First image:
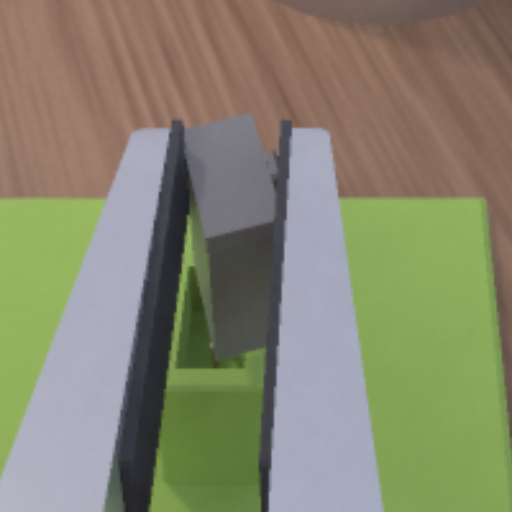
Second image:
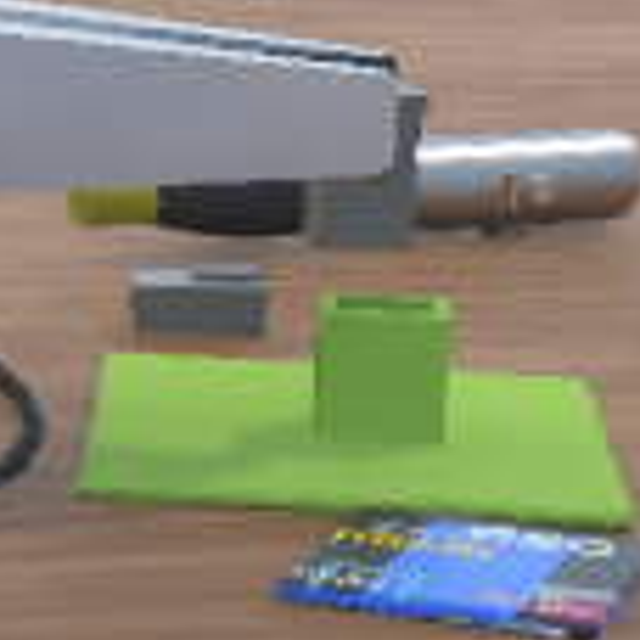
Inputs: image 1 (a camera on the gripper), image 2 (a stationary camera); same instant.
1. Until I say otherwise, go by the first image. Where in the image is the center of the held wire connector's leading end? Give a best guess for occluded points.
(237, 302)
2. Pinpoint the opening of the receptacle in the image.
(215, 315)
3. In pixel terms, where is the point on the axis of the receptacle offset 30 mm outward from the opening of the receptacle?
(200, 108)
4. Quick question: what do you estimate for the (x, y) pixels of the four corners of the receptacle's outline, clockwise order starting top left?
(188, 266), (252, 266), (244, 368), (175, 368)
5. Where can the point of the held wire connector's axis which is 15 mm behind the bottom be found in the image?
(231, 198)
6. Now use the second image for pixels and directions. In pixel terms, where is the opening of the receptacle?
(385, 304)
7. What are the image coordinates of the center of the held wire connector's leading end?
(356, 245)
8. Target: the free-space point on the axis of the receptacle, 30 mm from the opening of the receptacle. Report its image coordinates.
(405, 57)
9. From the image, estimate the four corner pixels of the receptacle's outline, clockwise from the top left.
(336, 295), (432, 300), (435, 312), (337, 307)
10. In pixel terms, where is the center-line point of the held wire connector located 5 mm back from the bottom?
(359, 203)
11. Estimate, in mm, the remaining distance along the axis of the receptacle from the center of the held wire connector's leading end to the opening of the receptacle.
8 mm
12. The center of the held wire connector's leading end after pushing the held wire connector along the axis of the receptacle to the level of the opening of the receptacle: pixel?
(351, 307)
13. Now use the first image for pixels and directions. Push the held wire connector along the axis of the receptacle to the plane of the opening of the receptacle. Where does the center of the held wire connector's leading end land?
(240, 352)
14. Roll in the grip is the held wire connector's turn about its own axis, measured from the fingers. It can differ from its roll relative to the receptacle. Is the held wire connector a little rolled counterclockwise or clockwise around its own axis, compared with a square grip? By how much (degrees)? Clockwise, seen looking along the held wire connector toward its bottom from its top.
counterclockwise, 17 degrees
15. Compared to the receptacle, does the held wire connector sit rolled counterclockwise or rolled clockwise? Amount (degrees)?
counterclockwise, 17 degrees
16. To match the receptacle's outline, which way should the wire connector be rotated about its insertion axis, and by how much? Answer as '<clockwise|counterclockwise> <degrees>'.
clockwise 17
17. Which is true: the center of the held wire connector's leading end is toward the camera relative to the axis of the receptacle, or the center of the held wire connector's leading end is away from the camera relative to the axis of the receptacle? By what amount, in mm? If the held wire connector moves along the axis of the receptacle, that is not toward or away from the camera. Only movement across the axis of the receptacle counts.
toward, 5 mm
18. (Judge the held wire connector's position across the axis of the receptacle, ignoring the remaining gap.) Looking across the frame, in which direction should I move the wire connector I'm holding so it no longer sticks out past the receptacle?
To the left.
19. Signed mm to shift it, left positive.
2 mm
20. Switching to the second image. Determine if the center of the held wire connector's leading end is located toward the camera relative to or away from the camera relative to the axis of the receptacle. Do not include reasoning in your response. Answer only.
toward
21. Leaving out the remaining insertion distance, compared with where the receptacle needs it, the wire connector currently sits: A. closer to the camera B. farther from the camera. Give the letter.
A
